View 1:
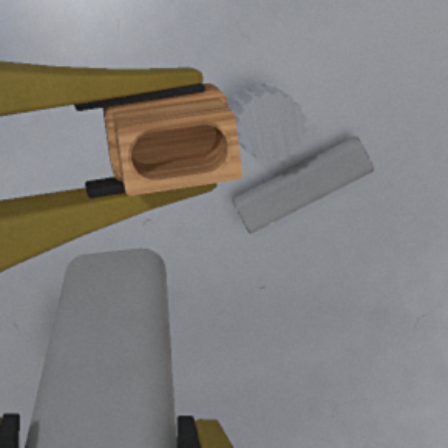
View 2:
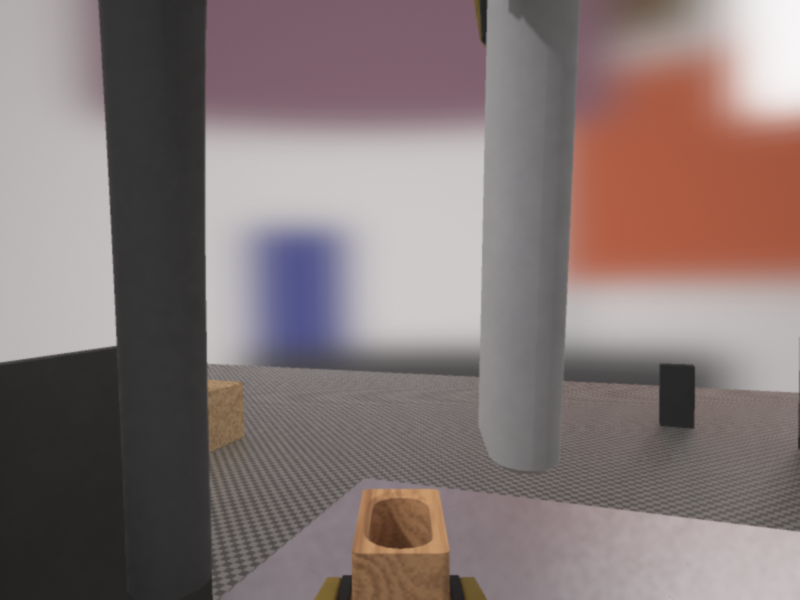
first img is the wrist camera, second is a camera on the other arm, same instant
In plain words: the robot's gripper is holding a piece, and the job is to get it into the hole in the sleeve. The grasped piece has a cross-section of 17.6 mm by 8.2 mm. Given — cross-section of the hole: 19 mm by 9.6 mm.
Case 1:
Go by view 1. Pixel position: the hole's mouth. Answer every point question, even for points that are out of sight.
[180, 153]
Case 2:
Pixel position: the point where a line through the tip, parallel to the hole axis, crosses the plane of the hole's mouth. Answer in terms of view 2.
[514, 570]
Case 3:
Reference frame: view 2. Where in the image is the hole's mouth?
[400, 517]
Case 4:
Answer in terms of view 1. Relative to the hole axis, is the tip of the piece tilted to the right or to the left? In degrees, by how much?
Right, 6°
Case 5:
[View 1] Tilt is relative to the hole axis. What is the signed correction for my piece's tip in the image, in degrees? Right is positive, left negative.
-6°
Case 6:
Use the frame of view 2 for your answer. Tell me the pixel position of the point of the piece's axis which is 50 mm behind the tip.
[528, 28]
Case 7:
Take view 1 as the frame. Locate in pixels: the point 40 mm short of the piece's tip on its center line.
[104, 399]
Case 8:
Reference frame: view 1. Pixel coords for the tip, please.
[115, 272]
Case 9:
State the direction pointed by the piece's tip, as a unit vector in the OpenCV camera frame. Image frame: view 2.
[0.00, 0.99, 0.15]
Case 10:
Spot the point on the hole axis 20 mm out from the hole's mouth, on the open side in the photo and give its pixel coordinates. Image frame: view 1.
[198, 182]
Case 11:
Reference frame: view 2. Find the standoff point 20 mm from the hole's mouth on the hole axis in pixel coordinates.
[400, 391]
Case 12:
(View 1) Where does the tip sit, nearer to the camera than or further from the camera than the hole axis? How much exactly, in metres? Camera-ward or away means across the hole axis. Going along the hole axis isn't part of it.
Further, 0.0111 m
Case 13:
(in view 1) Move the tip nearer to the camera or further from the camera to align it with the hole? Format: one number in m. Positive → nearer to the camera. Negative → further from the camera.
0.0111
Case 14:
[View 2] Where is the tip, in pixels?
[515, 444]
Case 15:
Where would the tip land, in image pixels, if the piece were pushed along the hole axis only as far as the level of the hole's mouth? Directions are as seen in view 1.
[109, 239]
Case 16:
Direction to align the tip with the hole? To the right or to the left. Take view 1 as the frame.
Right
